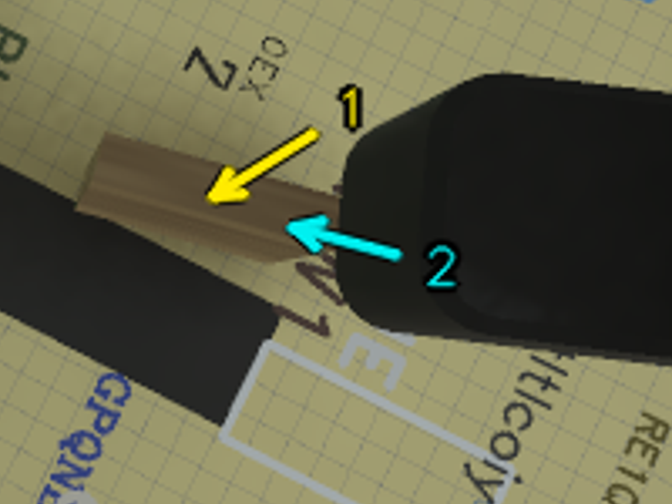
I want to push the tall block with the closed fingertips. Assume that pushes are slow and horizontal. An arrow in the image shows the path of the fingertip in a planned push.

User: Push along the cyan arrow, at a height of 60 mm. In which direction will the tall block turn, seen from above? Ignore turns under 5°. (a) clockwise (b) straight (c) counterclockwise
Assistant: b
